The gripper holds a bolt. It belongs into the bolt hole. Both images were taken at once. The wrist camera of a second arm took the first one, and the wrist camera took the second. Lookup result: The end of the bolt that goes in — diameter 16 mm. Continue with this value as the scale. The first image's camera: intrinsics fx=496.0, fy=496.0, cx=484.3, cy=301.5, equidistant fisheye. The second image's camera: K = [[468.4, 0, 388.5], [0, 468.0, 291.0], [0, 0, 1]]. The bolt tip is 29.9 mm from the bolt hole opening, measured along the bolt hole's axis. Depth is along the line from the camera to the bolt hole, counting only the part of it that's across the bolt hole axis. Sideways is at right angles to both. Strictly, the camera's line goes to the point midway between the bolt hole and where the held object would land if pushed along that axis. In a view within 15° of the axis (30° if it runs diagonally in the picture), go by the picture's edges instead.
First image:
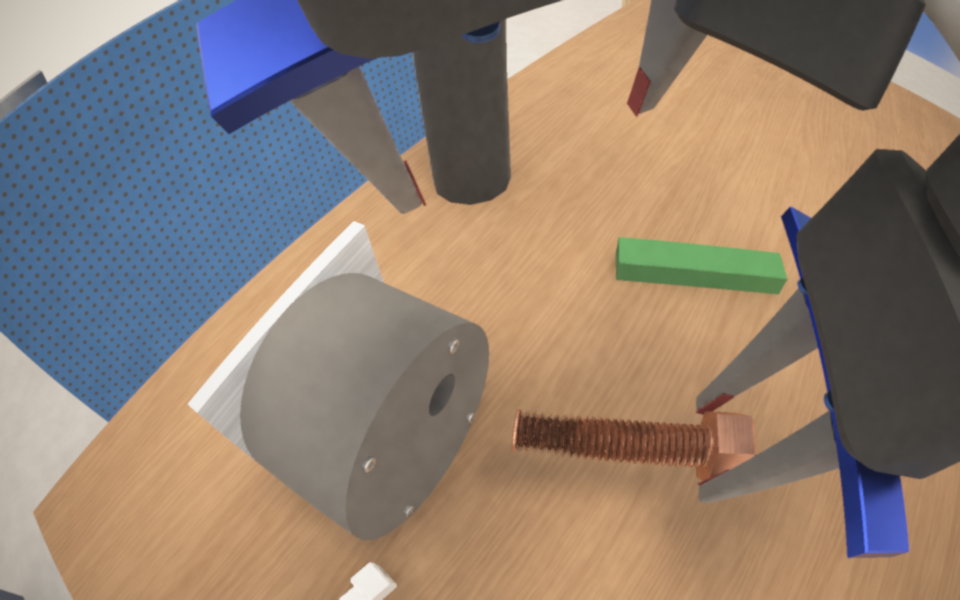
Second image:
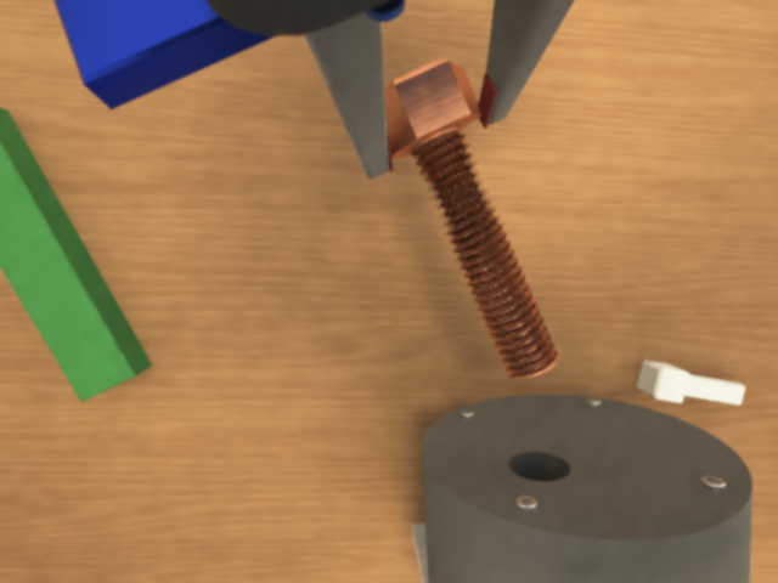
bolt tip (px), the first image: (514, 429)
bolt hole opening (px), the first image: (442, 395)
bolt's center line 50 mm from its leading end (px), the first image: (654, 443)
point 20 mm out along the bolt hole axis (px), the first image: (489, 419)
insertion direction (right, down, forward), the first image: [-0.86, -0.36, 0.36]
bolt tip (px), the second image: (533, 366)
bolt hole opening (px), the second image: (538, 465)
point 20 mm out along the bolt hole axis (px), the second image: (537, 400)
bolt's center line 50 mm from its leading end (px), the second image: (463, 205)
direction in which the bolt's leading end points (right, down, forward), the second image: [0.42, 0.90, 0.13]
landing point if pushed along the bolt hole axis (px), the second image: (535, 465)
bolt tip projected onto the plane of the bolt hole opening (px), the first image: (443, 394)
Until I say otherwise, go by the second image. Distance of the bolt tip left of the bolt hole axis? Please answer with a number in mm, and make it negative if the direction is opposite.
1
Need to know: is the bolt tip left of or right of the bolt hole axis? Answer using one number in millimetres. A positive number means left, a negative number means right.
1
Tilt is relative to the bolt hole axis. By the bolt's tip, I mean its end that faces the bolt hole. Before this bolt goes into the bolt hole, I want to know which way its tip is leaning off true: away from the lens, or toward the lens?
Away from the lens
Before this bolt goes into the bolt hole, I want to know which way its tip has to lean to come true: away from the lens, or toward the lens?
Toward the lens
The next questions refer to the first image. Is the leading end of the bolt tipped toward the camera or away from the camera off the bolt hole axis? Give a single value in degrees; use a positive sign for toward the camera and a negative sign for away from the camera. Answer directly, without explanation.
8
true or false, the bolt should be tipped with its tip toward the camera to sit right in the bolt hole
false
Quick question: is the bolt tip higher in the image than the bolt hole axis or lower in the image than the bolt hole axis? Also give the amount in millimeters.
higher, 1 mm
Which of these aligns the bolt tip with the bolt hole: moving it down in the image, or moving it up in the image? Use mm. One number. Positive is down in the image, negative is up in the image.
1
